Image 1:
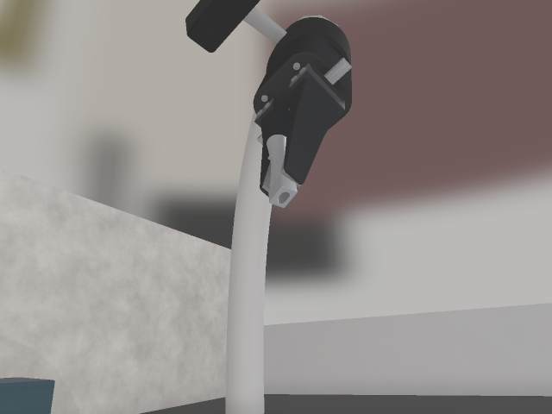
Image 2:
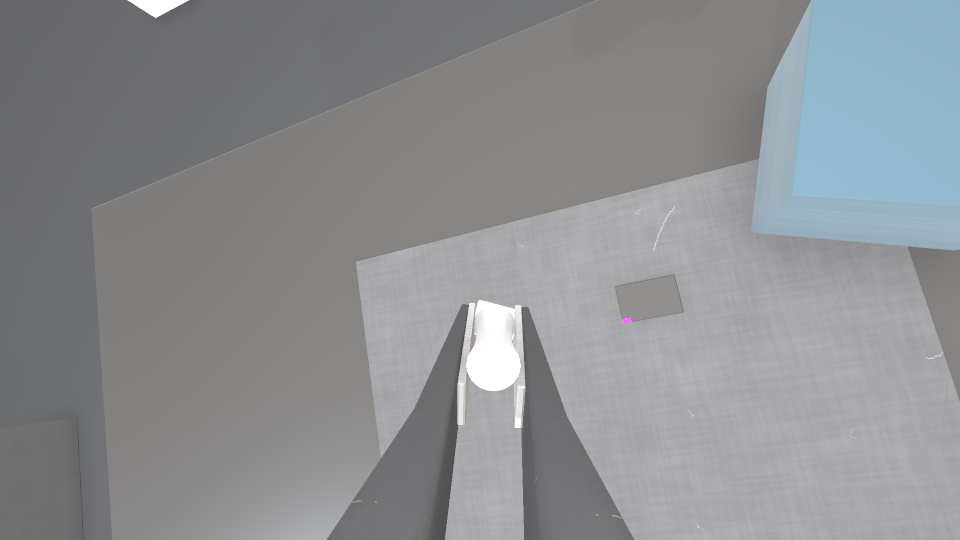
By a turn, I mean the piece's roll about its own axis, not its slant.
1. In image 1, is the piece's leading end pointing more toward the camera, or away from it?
Toward
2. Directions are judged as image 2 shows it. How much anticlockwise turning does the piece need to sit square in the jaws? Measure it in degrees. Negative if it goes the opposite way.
12
